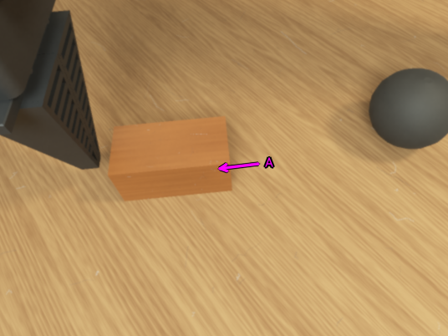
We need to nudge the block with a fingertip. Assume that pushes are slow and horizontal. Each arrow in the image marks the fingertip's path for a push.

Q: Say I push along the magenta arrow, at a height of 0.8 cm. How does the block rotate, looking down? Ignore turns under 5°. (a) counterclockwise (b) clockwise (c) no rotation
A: c
